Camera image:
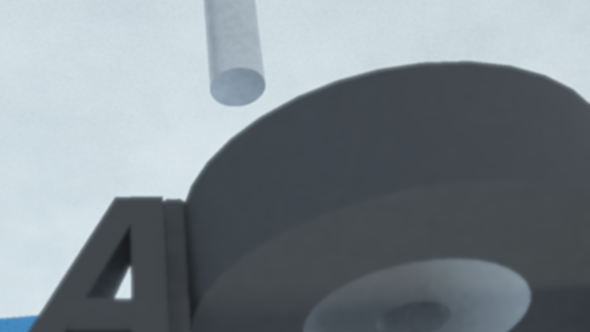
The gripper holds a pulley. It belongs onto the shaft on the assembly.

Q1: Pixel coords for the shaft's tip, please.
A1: (237, 87)
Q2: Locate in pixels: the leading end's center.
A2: (384, 205)
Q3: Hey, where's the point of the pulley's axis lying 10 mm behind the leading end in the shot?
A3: (407, 294)
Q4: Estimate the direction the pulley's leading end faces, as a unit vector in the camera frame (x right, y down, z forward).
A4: [-0.04, -0.82, 0.57]
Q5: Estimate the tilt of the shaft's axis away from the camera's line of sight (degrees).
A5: 46
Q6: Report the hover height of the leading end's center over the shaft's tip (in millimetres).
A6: 19
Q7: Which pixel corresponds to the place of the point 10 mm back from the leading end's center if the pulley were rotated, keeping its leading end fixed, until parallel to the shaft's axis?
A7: (403, 294)
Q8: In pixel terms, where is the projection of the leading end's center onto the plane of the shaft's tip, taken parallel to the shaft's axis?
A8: (356, 65)
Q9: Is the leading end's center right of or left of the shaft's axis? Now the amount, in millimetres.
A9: 13 mm right
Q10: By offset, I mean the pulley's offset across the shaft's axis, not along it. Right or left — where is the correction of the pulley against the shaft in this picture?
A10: Left
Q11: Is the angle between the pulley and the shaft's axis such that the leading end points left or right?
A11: Left
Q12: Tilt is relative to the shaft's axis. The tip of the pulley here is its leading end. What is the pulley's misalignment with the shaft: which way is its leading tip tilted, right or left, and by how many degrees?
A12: Left, 2 degrees
